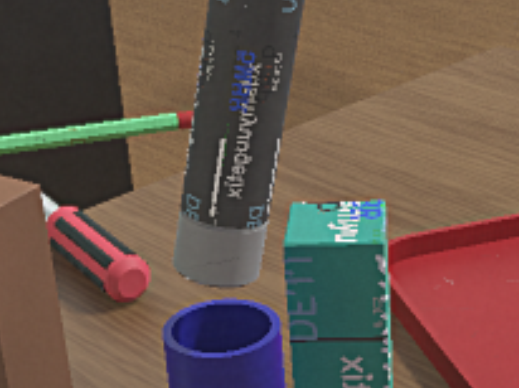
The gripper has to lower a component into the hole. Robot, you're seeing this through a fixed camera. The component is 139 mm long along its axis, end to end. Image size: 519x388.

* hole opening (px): (221, 327)
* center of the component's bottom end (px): (215, 271)
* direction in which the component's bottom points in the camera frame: [-0.15, 0.91, 0.40]
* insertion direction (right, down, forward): [0.08, 0.88, 0.46]
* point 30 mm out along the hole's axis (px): (208, 201)
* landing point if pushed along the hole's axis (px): (220, 324)
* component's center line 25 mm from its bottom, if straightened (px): (204, 163)
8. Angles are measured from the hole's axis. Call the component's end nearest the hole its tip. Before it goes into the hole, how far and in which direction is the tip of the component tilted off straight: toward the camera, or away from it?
3° toward the camera
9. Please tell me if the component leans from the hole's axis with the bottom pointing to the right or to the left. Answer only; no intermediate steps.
left
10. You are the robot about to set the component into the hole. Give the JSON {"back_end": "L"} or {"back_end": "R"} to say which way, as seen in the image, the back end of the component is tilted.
{"back_end": "R"}
